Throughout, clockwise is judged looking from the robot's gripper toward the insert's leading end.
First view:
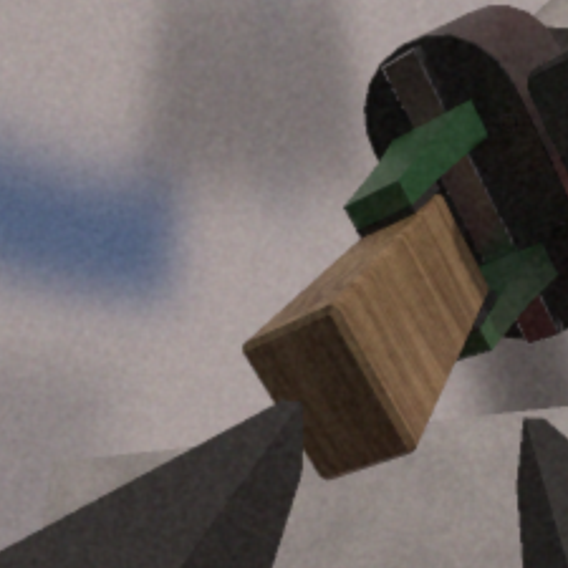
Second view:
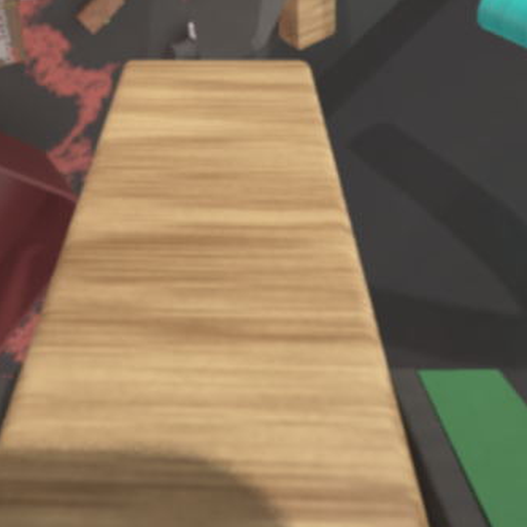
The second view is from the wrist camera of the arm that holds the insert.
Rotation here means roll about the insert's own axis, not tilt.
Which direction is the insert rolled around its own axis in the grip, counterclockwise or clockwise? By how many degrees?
0°

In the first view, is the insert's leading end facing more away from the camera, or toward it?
Toward
